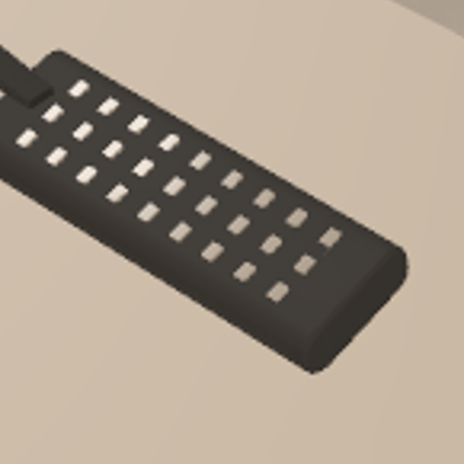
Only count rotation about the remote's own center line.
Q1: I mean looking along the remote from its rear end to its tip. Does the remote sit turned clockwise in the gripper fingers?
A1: Yes
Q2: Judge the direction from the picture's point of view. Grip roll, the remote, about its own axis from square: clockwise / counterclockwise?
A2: Counterclockwise
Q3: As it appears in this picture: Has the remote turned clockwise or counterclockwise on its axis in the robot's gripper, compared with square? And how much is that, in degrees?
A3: 12° counterclockwise
